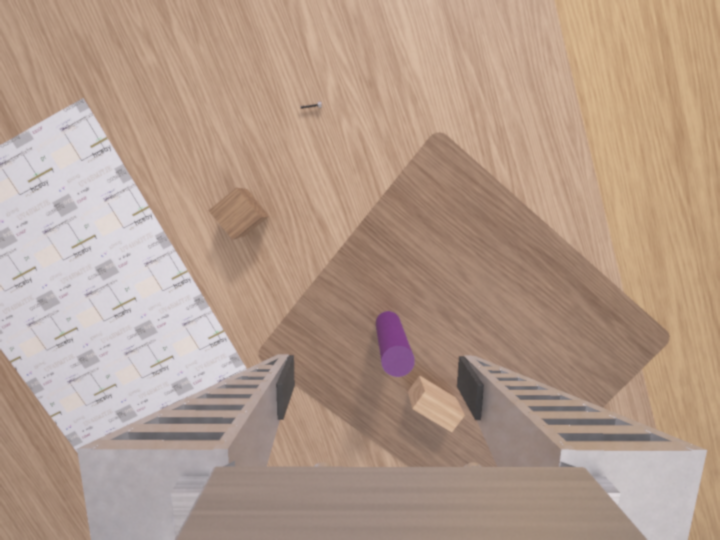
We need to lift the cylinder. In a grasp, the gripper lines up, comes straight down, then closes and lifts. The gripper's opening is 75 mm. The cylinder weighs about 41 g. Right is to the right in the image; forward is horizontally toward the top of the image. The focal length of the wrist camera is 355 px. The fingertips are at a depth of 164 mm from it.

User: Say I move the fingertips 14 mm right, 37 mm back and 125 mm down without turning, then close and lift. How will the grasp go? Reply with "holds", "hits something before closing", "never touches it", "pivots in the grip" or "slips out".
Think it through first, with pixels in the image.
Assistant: Open fingertips: (338, 342) and (429, 343)
Their height above the table: 65 mm
Way in: clear.
The fingers overlap it by 22 mm from their tips.
Width at the pads: 27 mm
Once gripped, the pads press on it head-on.
Weight: about 41 g
Center of mass: (392, 339), 7 mm horizontally from the middle of where it's gripped
The pads can hold that.
Answer: holds
